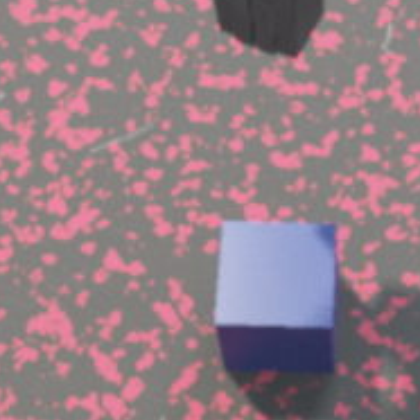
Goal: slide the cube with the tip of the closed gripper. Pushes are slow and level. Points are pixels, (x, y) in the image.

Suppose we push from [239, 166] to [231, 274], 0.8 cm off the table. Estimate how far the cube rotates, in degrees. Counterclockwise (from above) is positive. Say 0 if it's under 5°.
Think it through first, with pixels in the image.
In the image, it goes mostly down.
The center of mass is at [279, 298]. Projected to the push's height, it's at [281, 309].
The push's line passes left of the center of mass.
Pushing down, left of the center of mass, turns it counterclockwise.
Answer: 26
